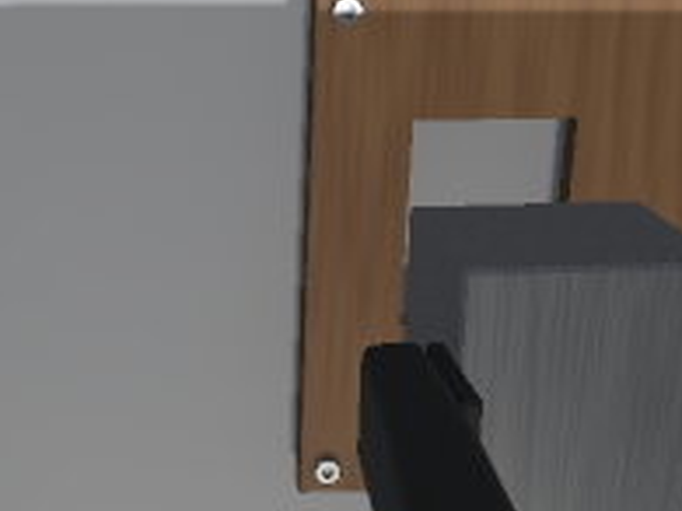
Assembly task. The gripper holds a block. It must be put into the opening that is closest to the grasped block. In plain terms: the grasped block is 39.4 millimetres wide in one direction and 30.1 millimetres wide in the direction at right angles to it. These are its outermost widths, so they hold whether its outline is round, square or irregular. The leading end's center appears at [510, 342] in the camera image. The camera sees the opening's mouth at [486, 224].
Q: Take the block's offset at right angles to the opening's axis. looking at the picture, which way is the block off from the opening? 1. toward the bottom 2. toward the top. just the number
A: 2
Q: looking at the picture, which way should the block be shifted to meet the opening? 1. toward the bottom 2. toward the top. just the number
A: 1
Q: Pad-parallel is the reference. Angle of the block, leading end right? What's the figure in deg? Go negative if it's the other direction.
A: 0
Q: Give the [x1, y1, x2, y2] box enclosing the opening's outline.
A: [400, 117, 577, 324]
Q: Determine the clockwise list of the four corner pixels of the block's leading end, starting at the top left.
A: [413, 210], [629, 204], [599, 464], [399, 470]
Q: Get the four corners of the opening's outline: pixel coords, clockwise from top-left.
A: [413, 121], [577, 117], [556, 321], [400, 324]
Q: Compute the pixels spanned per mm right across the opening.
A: 5.2
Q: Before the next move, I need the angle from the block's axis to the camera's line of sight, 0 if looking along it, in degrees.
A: 26 degrees
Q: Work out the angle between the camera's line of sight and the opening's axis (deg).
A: 22 degrees
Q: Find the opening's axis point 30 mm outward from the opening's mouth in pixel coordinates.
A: [532, 269]
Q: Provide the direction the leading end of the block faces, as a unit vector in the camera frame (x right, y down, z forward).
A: [-0.02, -0.38, 0.93]
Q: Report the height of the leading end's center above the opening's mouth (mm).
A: 79 mm
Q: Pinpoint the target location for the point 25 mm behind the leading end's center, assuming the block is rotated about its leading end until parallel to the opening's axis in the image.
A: [567, 412]
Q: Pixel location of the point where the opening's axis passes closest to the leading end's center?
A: [636, 372]
